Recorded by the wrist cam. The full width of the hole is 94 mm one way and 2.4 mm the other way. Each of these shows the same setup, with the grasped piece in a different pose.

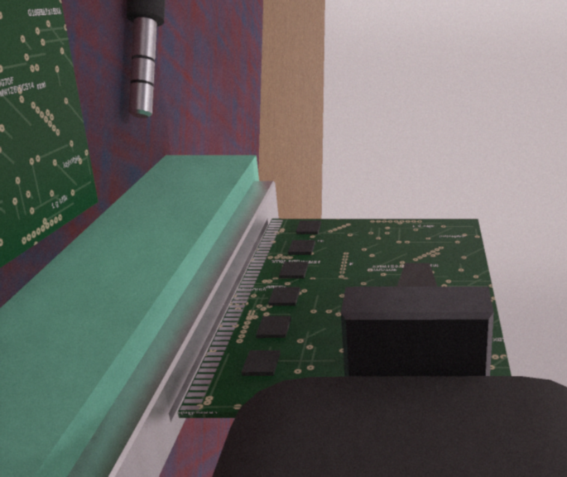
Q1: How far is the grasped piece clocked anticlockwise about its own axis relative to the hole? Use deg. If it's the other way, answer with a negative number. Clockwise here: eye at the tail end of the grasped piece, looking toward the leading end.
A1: 0

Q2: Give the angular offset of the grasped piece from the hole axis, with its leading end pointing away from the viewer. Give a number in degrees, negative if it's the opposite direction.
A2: 0

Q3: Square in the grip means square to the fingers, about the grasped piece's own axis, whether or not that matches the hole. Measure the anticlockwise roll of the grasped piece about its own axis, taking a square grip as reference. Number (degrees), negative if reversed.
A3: 0

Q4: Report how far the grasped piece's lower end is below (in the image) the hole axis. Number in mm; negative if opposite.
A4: -0.3

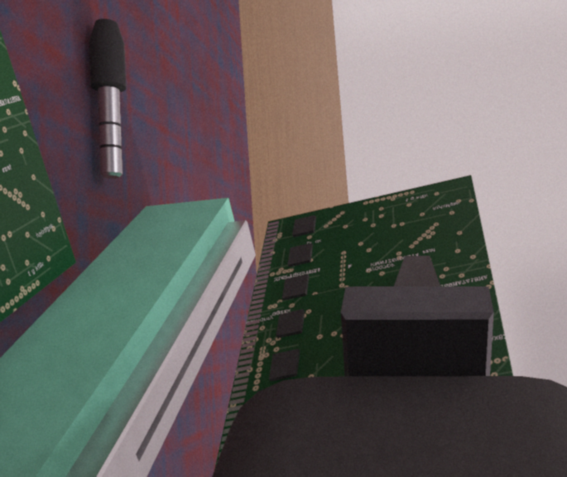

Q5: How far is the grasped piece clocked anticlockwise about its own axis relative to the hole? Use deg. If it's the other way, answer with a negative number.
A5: 13

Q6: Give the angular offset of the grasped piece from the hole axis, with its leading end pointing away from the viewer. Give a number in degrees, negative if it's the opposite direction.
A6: 4

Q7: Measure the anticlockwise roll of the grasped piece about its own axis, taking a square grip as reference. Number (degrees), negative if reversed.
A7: 13

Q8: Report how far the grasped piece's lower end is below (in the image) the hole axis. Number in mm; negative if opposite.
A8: -1.1

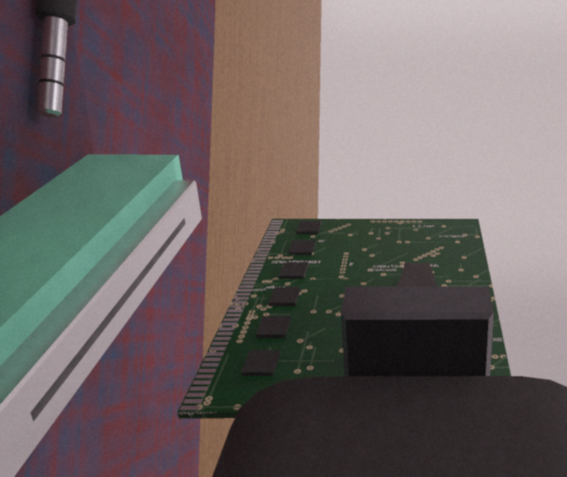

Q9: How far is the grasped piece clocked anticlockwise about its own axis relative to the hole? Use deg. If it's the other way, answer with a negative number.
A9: 0

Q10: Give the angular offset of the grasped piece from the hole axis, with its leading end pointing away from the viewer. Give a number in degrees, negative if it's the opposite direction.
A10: 0

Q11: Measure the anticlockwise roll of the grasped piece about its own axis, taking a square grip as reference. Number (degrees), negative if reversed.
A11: 0

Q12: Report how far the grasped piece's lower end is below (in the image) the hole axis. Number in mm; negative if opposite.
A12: 0.0

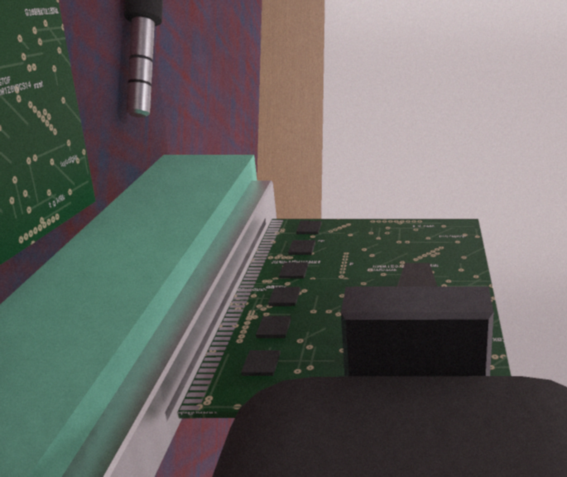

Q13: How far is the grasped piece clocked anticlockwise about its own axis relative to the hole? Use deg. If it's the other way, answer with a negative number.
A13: 0

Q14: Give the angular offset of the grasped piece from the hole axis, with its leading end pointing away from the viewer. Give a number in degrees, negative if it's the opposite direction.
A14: 0

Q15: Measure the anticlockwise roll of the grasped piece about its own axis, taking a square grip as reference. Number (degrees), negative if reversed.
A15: 0

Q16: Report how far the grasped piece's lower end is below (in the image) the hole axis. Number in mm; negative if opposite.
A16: -0.1

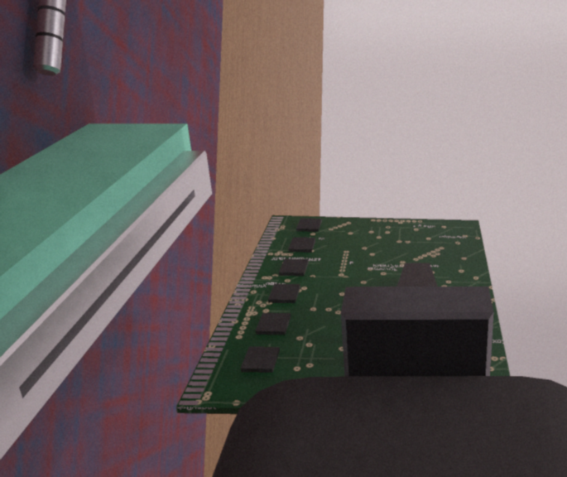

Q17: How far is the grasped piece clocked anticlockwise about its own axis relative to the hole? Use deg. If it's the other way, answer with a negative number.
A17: 1

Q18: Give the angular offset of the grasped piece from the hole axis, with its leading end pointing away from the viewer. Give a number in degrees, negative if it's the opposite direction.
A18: -1

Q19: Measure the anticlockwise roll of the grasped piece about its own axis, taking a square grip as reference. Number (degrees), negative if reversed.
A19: 0

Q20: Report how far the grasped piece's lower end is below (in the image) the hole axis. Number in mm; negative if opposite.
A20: 6.2

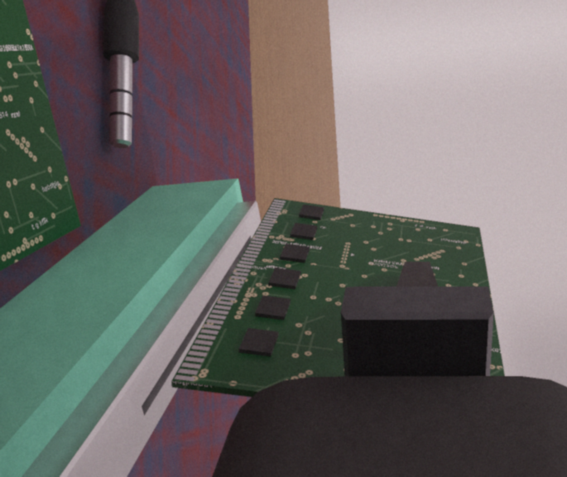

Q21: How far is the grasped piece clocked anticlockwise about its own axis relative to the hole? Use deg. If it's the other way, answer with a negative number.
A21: 4

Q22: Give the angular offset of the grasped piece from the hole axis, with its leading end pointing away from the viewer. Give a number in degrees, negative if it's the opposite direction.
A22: -5

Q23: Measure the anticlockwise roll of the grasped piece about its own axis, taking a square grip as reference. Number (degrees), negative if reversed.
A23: 0

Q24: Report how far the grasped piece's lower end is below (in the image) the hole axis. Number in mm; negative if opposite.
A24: -8.4

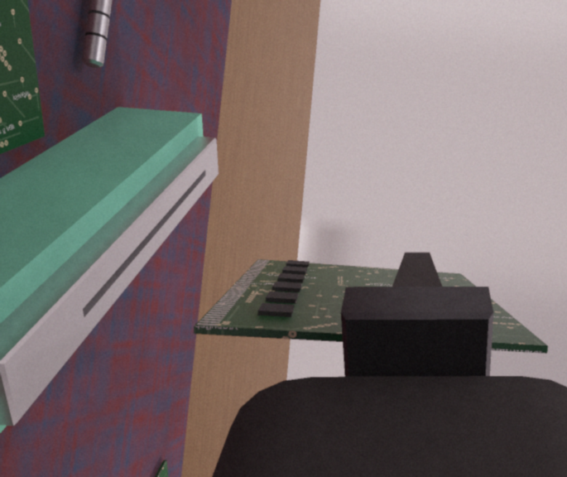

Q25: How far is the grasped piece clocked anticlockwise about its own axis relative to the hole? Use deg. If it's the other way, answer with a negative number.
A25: -21

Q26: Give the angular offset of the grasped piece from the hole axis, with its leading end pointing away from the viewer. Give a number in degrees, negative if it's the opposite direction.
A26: -6

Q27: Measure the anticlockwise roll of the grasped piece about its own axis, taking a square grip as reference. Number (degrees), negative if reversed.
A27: -20

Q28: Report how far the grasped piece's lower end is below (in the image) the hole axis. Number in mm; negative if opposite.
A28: 14.4

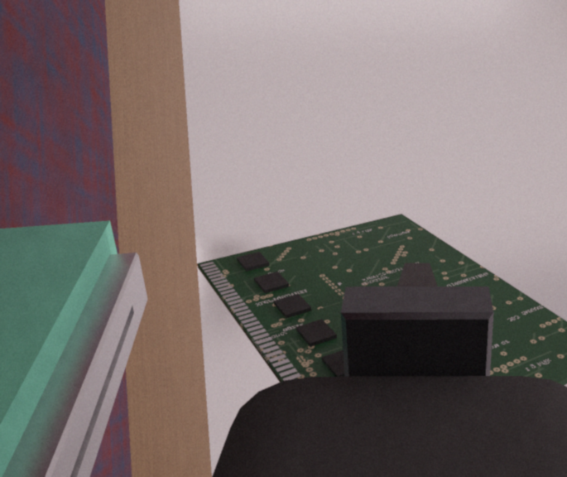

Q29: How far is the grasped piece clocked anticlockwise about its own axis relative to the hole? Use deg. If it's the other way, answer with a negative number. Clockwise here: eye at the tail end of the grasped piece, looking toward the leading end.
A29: 0

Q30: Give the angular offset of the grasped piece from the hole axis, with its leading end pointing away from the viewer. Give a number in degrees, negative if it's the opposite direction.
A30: -17

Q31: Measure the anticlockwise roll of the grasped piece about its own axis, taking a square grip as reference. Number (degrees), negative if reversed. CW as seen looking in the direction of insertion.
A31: 0

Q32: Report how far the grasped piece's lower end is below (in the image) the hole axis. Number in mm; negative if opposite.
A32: -14.2
